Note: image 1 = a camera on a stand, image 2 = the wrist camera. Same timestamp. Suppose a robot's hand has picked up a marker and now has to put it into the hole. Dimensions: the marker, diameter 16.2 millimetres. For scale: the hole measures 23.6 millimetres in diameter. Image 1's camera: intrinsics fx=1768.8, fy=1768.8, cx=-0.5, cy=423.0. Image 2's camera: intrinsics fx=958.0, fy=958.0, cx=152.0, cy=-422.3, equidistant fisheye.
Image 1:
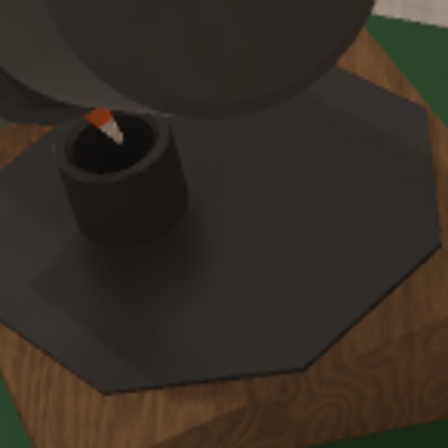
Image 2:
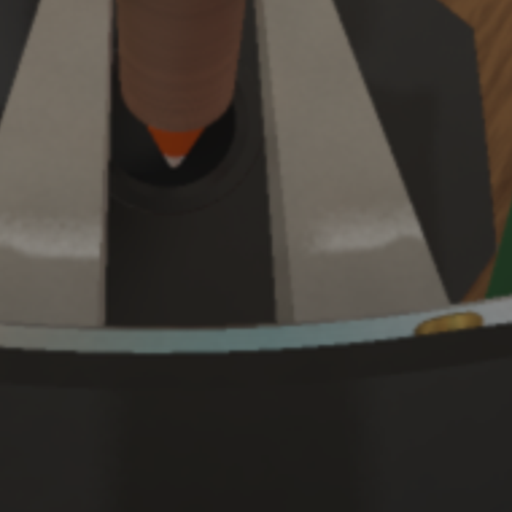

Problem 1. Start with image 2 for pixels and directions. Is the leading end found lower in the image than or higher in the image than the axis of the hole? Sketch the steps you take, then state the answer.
Leading end at [174, 162], hole at [172, 123]
Gap along the axis ≈ 3.6 mm
Pushed straight in, it lands at [169, 160]
Its miss has a component of 36.6 px toward the bottom of the picture
Scale that way ≈ 5.55 px/mm
Offset = 36.6 / 5.55 = 6.6 mm
=> Lower

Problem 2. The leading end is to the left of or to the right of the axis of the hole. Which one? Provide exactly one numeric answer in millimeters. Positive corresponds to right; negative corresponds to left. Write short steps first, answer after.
Leading end at [174, 162], hole at [172, 123]
Gap along the axis ≈ 3.6 mm
Pushed straight in, it lands at [169, 160]
Its miss has a component of 3.2 px left
Scale that way ≈ 5.76 px/mm
Offset = 3.2 / 5.76 = 0.6 mm
=> -0.6

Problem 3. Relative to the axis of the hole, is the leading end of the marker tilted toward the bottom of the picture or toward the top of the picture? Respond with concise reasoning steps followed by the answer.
Leading end at [174, 162]
30 mm back along its center line: [177, 79]
If it were straight, that would be at [222, 183]
The difference has a component of 103.9 px toward the top of the picture
At about 6.79 px/mm, that's 103.9 / 6.79 = 15.3 mm
Its tail end leans asin(15.3 / 30) = 31° that way, so its leading end points toward the bottom of the picture
=> Down
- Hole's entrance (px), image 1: [111, 139]
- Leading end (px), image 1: [121, 140]
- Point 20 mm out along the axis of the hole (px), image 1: [94, 84]
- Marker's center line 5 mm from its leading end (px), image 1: [109, 127]
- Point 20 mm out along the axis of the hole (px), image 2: [201, 131]
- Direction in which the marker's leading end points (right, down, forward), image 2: [0.00, 0.86, 0.51]
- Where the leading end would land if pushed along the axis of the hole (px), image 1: [124, 150]

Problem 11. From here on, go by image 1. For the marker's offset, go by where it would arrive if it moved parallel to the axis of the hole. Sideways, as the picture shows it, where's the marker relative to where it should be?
Too far right

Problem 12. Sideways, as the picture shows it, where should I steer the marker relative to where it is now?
Further left
